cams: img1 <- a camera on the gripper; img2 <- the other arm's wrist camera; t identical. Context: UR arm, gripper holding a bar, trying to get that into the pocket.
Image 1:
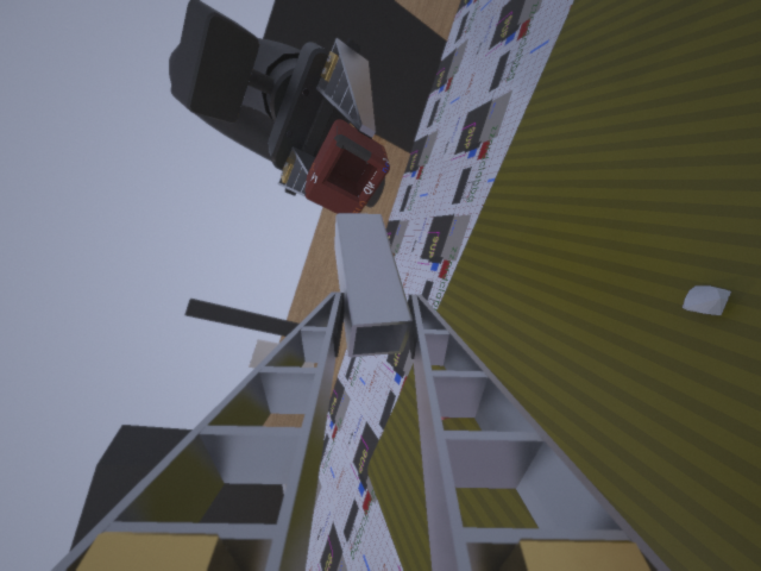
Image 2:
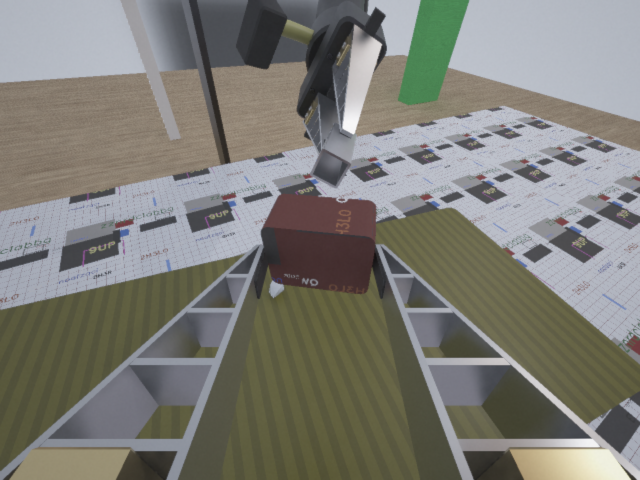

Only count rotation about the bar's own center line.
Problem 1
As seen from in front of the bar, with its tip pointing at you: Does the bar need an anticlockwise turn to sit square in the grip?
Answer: no
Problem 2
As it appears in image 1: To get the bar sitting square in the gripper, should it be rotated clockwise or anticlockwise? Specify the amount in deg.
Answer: anticlockwise, 7°
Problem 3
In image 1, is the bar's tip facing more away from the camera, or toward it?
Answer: away
